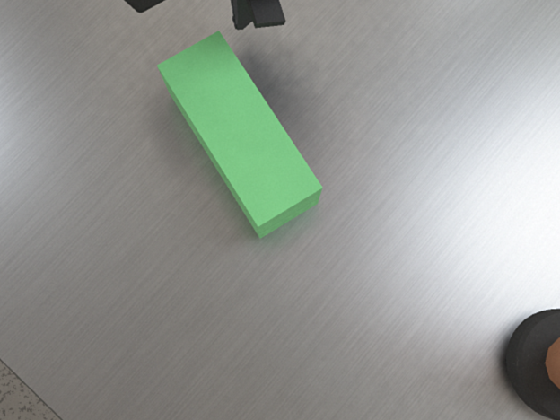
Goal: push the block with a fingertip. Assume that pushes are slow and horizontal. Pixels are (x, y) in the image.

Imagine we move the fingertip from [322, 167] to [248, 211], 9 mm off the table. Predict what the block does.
It slides, and turns clockwise by about 35° (seen from above).
